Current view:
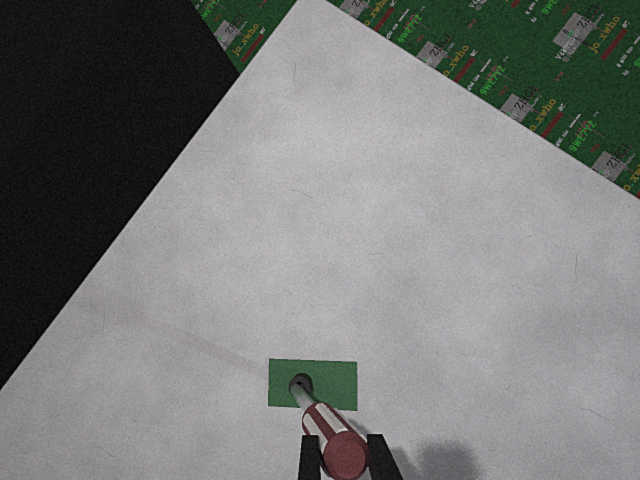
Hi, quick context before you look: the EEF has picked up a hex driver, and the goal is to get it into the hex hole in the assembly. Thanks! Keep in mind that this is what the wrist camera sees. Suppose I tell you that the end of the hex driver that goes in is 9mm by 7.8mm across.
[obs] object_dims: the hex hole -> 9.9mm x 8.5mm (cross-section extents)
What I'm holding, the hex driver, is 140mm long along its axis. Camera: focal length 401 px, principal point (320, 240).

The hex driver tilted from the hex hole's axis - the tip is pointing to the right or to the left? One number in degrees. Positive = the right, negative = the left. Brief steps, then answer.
Tip at (295, 389)
50 mm back along its center line: (308, 406)
If it were straight, that would be at (279, 410)
The difference has a component of 27.5 px to the right
At about 1.56 px/mm, that's 27.5 / 1.56 = 17.6 mm
Its tail end leans asin(17.6 / 50) = 21° that way, so its tip points to the left
Answer: -21

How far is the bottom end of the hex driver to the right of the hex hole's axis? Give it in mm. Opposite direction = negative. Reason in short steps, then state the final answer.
Tip at (295, 389), hex hole at (299, 387)
Gap along the axis ≈ 1.4 mm
Pushed straight in, it lands at (296, 388)
Its miss has a component of 3.1 px to the left
Scale that way ≈ 1.31 px/mm
Offset = 3.1 / 1.31 = 2.4 mm
Answer: -2.4

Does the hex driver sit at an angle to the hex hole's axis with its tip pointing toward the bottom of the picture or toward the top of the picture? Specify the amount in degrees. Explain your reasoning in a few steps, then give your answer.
Tip at (295, 389)
50 mm back along its center line: (308, 406)
If it were straight, that would be at (279, 410)
The difference has a component of 4.4 px toward the top of the picture
At about 1.65 px/mm, that's 4.4 / 1.65 = 2.7 mm
Its tail end leans asin(2.7 / 50) = 3° that way, so its tip points toward the bottom of the picture
Answer: down, 3°

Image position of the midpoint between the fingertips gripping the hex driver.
(342, 448)

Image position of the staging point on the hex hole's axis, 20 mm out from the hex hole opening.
(293, 395)

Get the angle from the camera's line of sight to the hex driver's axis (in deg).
15°

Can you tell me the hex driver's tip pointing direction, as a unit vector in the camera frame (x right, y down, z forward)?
[-0.22, 0.15, 0.96]
